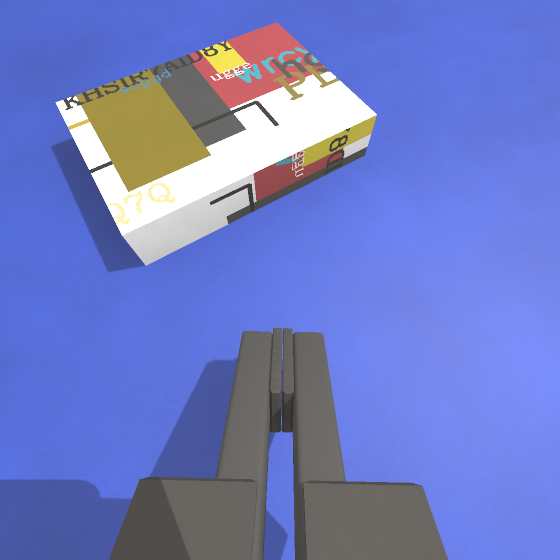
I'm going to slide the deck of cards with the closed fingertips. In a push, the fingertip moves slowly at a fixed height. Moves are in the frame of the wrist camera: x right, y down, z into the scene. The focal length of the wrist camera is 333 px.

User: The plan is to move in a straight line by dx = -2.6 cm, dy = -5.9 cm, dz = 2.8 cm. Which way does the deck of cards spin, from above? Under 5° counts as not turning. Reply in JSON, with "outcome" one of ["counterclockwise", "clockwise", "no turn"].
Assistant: {"outcome": "clockwise"}

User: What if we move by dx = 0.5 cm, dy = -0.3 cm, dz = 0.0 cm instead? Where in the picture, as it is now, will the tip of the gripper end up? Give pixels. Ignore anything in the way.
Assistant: (301, 334)

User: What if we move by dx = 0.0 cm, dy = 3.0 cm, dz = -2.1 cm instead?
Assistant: (283, 515)

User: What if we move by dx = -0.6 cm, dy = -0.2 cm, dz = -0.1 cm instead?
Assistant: (261, 339)
